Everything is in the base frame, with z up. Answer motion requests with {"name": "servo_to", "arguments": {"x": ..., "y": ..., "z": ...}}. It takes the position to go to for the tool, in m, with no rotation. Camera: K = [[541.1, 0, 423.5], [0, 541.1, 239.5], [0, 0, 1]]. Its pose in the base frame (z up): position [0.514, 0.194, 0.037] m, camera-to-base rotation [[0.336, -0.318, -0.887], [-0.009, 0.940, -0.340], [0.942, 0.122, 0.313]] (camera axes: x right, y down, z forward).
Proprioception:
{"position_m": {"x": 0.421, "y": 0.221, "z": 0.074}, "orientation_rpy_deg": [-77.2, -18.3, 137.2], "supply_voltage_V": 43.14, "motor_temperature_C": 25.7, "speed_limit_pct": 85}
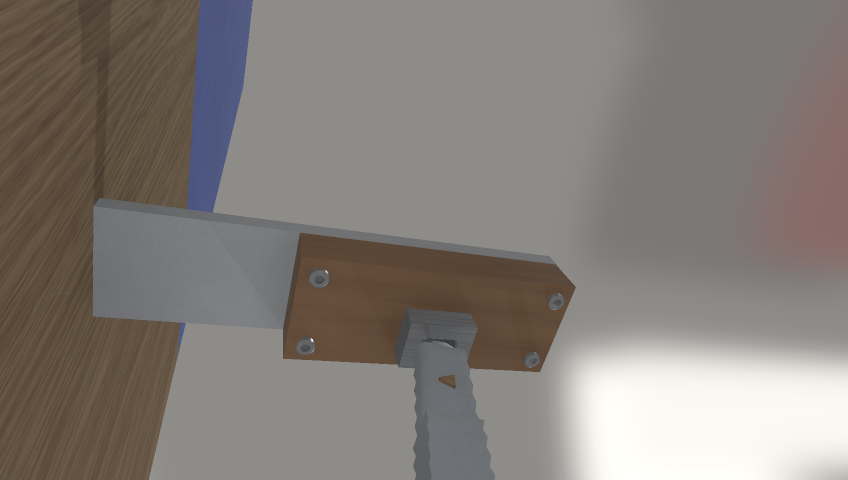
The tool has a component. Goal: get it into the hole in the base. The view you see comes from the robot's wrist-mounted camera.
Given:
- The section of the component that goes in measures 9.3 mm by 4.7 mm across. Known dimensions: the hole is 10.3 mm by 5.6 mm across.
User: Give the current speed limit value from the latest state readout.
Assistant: 85%
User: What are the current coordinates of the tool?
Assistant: {"x": 0.421, "y": 0.221, "z": 0.074}
